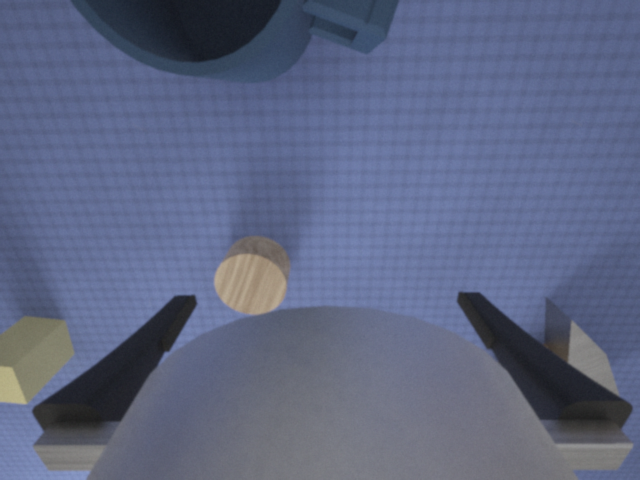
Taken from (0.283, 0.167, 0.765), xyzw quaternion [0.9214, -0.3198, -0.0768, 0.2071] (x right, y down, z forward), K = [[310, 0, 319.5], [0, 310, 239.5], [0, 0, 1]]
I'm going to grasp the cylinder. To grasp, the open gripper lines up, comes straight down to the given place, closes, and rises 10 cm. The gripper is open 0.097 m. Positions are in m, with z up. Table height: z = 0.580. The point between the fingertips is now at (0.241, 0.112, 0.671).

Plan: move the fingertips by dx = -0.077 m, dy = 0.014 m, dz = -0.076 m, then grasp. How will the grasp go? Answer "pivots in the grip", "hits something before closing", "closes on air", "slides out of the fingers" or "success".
success

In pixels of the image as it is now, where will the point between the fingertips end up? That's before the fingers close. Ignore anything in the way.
(218, 273)

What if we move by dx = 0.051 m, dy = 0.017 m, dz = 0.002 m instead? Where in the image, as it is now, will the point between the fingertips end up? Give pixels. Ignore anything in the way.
(424, 179)

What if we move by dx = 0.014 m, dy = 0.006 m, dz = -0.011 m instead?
(345, 252)

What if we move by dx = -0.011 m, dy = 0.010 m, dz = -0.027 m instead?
(291, 260)

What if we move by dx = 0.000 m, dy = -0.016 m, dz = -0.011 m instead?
(348, 306)
